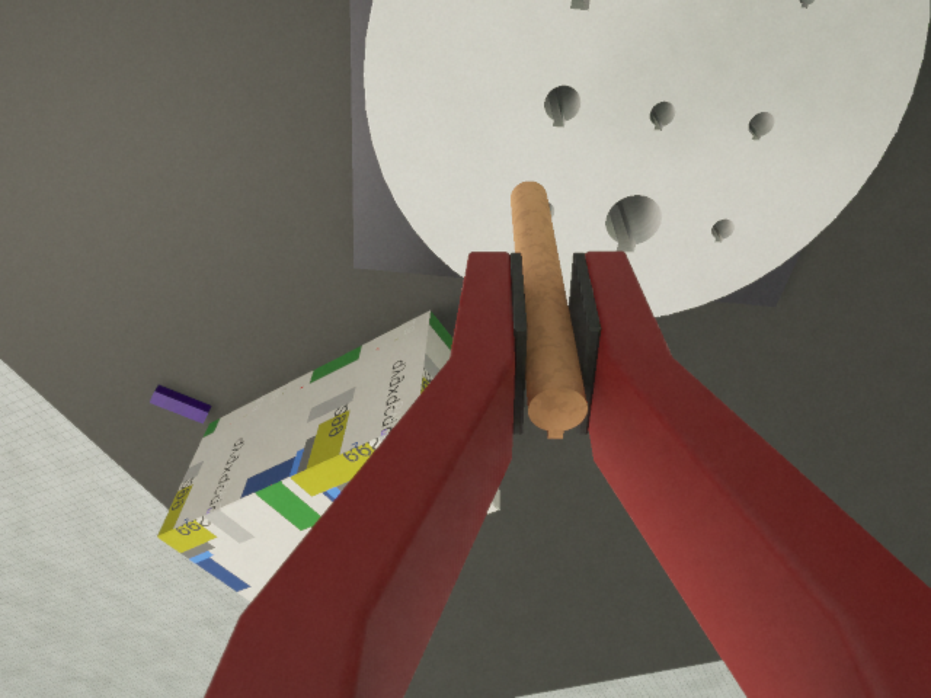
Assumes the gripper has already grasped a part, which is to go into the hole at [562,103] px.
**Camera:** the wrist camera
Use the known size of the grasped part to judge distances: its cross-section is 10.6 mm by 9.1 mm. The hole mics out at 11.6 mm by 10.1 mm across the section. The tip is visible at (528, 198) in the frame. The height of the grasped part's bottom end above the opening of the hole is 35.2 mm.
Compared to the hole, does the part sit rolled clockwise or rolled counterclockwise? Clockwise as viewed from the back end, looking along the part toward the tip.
Counterclockwise

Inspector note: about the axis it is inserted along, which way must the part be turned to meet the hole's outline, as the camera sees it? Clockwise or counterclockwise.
clockwise

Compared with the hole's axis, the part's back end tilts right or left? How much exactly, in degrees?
Right, 1°

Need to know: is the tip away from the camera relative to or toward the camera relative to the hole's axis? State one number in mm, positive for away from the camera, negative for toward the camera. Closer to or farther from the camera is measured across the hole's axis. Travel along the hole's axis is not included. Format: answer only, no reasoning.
+8.8

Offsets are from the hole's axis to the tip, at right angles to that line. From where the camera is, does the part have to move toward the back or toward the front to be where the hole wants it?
front

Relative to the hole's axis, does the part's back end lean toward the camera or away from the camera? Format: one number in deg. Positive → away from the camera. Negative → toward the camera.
-1

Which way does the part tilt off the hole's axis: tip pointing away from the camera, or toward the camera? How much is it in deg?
Away, 1°

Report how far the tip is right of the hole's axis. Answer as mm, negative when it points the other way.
-12.7

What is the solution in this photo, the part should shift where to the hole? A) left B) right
B
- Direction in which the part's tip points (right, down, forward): [0.01, -0.60, 0.80]
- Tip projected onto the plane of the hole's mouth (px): (523, 144)
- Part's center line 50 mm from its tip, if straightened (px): (540, 316)
